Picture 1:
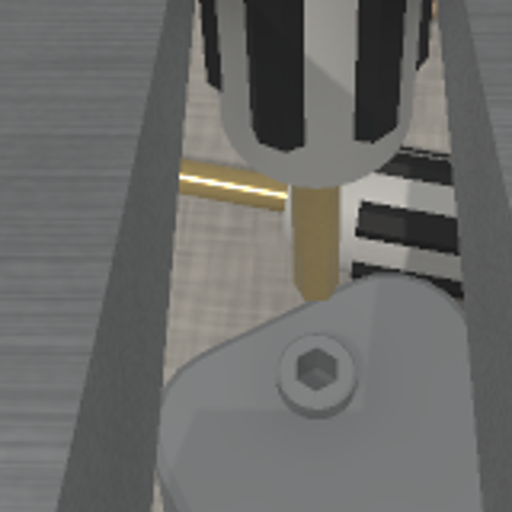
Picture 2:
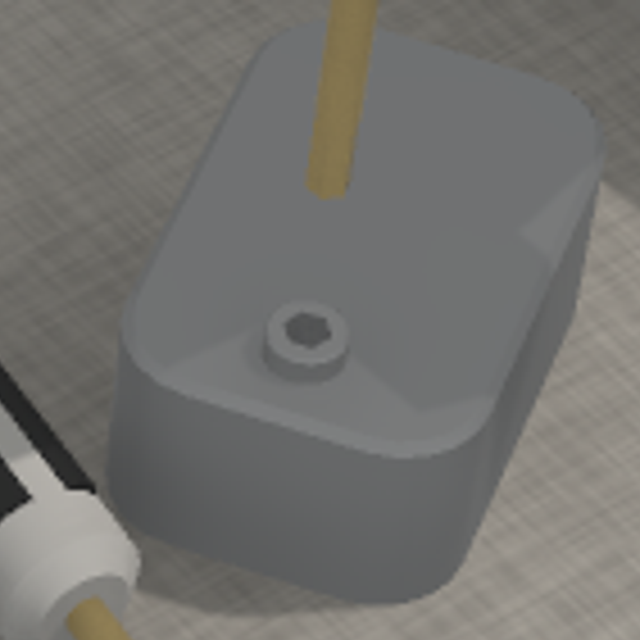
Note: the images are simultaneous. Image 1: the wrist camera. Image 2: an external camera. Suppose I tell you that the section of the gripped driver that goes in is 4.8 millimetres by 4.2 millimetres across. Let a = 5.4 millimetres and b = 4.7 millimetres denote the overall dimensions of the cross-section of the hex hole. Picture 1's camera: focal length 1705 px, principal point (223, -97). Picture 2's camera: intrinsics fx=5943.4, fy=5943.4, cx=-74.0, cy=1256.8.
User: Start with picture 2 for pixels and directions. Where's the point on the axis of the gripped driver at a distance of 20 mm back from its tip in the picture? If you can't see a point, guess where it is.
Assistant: (348, 41)
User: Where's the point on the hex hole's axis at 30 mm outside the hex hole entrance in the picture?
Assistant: (336, 122)
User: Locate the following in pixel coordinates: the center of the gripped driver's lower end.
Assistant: (327, 185)
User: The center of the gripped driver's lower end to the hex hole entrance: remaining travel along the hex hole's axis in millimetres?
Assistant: 21.3 mm
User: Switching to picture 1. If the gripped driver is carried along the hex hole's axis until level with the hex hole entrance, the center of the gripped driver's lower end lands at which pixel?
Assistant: (315, 367)
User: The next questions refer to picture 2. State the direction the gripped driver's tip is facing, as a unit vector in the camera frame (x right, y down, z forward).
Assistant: [-0.05, 0.57, 0.82]
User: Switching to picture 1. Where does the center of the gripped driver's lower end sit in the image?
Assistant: (316, 284)
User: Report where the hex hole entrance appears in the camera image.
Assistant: (316, 369)
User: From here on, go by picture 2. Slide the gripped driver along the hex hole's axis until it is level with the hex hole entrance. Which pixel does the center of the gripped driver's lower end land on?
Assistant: (306, 331)
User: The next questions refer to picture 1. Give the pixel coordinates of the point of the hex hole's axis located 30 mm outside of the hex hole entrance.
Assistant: (317, 247)
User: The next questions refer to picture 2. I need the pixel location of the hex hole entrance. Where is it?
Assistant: (307, 329)
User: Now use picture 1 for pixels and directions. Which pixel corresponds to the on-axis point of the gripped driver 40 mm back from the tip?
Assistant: (315, 77)
